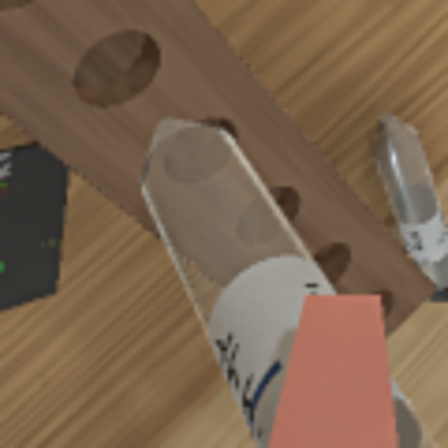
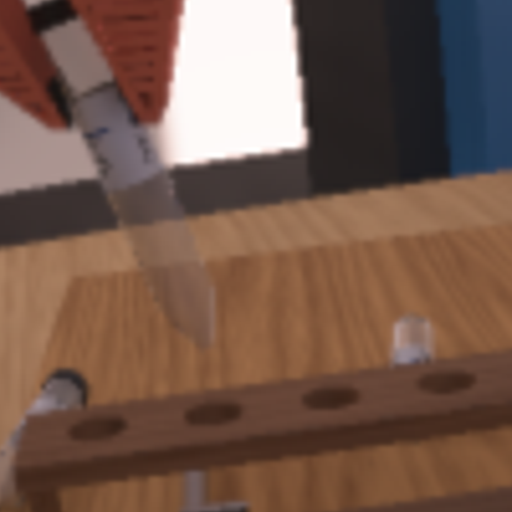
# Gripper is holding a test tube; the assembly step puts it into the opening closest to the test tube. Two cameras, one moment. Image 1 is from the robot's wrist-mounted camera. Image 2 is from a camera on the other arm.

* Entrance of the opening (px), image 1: (118, 69)
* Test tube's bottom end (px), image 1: (167, 128)
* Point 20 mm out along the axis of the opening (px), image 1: (166, 140)
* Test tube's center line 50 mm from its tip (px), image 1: (280, 330)
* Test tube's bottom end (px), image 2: (206, 346)
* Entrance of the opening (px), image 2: (214, 413)
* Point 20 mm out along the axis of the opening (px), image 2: (203, 340)
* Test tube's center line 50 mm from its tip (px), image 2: (129, 165)
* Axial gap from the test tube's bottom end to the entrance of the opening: 18 mm
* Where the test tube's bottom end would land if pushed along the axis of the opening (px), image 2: (215, 411)
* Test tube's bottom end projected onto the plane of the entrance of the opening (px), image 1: (125, 66)
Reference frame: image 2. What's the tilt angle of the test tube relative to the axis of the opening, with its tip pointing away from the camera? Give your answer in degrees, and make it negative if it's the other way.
1
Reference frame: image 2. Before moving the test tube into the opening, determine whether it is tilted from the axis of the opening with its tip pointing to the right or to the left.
Right
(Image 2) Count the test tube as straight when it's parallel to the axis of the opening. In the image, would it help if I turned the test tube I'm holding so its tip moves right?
No
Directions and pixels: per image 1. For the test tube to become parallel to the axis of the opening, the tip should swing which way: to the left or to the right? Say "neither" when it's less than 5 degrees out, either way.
neither
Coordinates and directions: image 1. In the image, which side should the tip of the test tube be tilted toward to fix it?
Left
